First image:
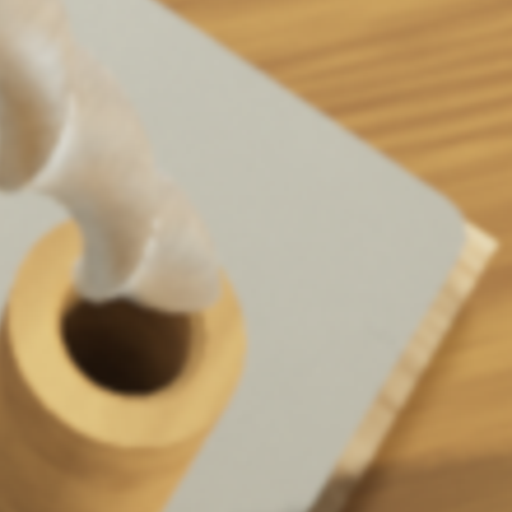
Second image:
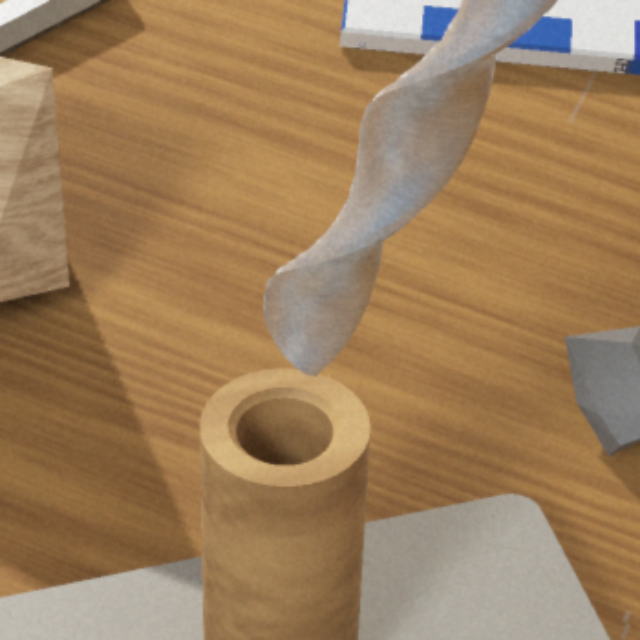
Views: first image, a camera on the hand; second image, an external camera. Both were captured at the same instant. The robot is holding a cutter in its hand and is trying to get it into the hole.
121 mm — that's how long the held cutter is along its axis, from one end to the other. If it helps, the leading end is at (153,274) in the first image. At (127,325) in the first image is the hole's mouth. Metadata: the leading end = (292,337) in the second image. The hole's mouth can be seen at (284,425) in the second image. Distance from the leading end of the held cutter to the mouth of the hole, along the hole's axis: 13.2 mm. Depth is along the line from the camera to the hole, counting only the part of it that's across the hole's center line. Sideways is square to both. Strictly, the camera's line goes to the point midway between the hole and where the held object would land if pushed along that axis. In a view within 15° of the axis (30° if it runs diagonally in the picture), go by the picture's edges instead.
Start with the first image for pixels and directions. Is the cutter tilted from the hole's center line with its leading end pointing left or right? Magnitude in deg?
15° right

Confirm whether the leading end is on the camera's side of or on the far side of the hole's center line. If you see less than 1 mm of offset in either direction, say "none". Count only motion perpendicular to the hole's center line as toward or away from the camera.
none

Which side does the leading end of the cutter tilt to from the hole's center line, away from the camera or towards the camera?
Away

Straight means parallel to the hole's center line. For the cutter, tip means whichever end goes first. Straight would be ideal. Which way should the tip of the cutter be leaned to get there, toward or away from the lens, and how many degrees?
Toward the lens, 16°
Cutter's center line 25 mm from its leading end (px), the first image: (88,182)
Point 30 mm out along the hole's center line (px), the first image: (197,180)
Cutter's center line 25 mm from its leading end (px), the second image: (381,189)
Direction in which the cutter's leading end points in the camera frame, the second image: [-0.28, 0.55, 0.79]
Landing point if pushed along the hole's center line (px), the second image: (290,423)
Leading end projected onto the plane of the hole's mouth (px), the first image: (124,333)
